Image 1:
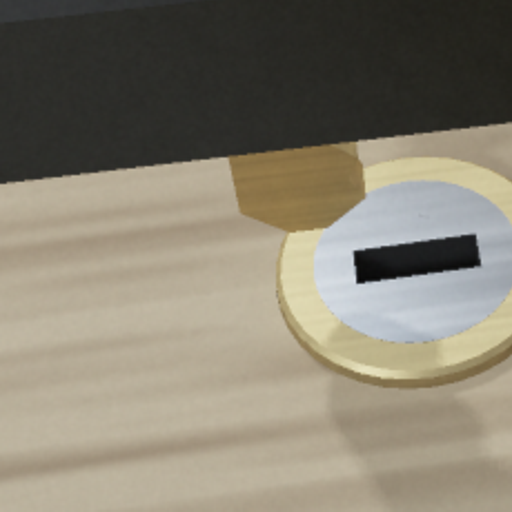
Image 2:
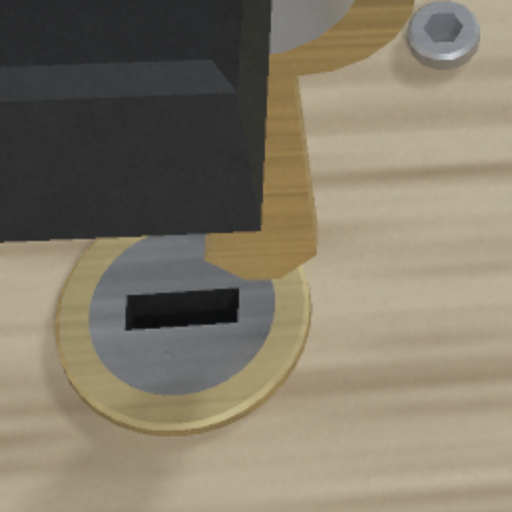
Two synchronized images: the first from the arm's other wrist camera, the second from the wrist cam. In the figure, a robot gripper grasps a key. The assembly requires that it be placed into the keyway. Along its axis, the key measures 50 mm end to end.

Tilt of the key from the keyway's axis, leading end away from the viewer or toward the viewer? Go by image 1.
Away
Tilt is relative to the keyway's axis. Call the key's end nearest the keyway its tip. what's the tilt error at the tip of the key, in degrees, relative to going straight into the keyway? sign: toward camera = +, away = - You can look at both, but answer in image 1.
-6.1°
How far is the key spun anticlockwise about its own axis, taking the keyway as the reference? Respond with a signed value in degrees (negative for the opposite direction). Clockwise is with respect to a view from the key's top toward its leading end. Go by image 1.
-1.3
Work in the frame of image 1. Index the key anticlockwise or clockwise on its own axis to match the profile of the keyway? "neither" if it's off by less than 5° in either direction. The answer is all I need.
neither
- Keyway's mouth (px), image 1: [417, 259]
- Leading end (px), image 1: [307, 213]
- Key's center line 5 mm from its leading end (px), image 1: [300, 171]
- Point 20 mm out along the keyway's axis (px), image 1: [398, 63]
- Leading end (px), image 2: [264, 264]
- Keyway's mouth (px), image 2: [182, 309]
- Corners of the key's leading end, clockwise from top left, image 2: [247, 249], [281, 248], [280, 278], [246, 280]
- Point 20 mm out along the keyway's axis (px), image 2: [141, 181]
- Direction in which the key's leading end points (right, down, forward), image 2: [-0.02, 0.66, 0.75]
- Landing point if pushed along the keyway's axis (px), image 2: [273, 302]
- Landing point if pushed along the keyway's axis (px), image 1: [316, 273]
